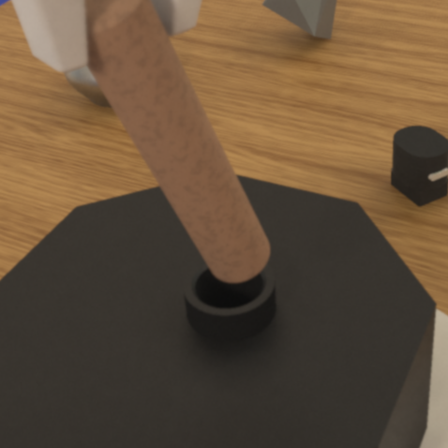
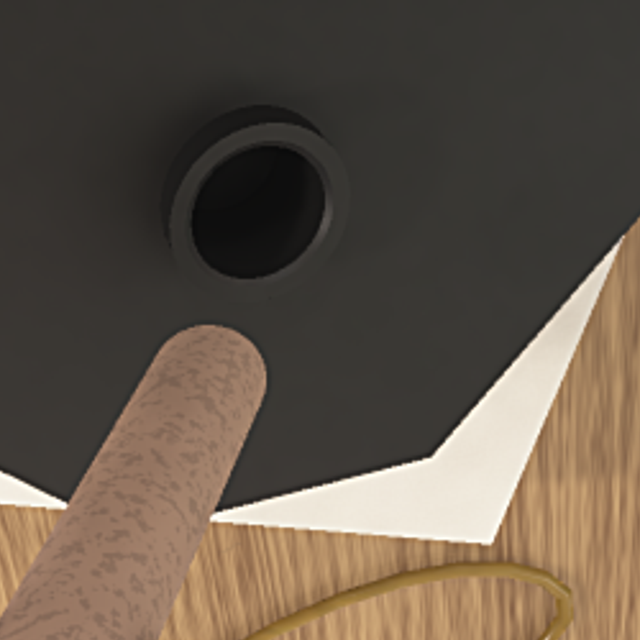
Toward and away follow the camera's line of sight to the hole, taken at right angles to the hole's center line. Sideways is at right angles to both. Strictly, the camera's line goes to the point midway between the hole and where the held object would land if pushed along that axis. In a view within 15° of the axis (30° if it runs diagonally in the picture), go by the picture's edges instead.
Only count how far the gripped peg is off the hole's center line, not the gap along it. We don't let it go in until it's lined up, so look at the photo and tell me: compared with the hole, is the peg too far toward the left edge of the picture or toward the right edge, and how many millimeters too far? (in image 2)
Toward the left edge, 16.3 mm
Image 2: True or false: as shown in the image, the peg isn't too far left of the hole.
False
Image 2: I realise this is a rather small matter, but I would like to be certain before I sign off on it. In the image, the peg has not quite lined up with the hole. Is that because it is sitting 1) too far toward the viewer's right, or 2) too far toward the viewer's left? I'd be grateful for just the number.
2
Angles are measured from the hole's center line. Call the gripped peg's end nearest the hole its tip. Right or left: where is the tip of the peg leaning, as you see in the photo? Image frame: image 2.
right
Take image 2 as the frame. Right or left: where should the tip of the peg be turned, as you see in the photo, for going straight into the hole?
left
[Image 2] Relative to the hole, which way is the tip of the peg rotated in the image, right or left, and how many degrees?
Right, 18 degrees
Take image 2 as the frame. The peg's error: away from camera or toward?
Away from the camera.
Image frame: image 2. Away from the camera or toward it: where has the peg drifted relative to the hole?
Away from it
